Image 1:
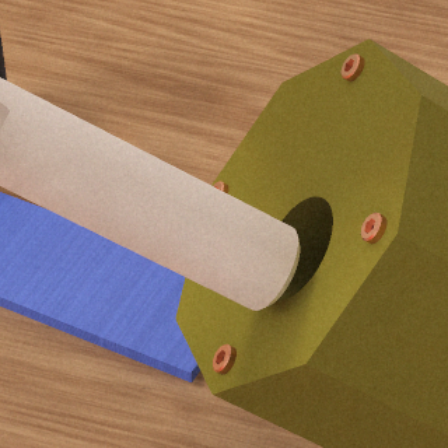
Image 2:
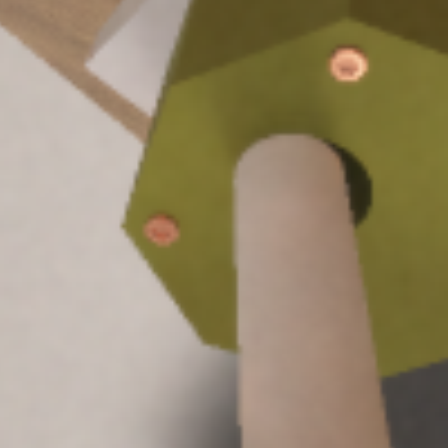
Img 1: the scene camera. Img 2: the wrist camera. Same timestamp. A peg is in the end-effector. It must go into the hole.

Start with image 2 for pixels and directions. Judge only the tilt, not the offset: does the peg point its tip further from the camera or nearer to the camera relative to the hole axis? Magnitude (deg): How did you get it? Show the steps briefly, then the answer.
If it were straight, the peg would be seen about 35° from end-on
It's seen about 35° from end-on
Its rear end leans 35 - 35 = 0°
Answer: 0°
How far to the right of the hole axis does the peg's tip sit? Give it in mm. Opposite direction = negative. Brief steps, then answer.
Tip at (288, 174), hole at (306, 193)
Gap along the axis ≈ 3.3 mm
Pushed straight in, it lands at (289, 163)
Its miss has a component of 18.9 px to the left
Scale that way ≈ 5.54 px/mm
Offset = 18.9 / 5.54 = 3.4 mm
Answer: -3.4
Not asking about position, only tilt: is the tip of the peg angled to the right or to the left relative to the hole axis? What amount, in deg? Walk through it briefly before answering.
Tip at (288, 174)
50 mm back along its center line: (308, 378)
If it were straight, that would be at (269, 380)
The difference has a component of 39.1 px to the right
At about 7.15 px/mm, that's 39.1 / 7.15 = 5.5 mm
Its rear end leans asin(5.5 / 50) = 6° that way, so its tip points to the left
Answer: 6° left
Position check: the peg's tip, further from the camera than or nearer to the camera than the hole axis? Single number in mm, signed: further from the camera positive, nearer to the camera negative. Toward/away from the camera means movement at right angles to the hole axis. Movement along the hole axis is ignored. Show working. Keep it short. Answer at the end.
Image 2: tip at (288, 174), hole at (306, 193)
Image 1: tip at (278, 271), hole at (296, 248)
Let g be the gap along the axis, d the offset away from image 2's camera, and s the offset to the right in image 2
s ≈ -3.4 mm
In image 2 it looks -3.1 mm out along the axis: 0.59 g + 0.81 d + 0.01 s = -3.1
In image 1 it looks 1.1 mm out along the axis: 0.87 g + 0.01 d + 0.49 s = 1.1
Solving: g = 3.3 mm, d = -6.2 mm
Answer: -6.2
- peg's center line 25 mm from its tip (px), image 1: (180, 222)
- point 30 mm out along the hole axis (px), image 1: (186, 189)
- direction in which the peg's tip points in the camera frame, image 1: [0.82, 0.47, 0.32]
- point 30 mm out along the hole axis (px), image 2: (298, 303)
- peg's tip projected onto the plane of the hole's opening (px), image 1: (290, 277)
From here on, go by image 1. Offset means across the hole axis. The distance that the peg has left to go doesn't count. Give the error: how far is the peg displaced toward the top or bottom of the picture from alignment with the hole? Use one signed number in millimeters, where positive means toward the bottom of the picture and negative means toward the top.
+6.2 mm
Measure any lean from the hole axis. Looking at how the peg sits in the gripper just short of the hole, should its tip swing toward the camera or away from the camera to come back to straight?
Its tip should swing 6° away from the camera.
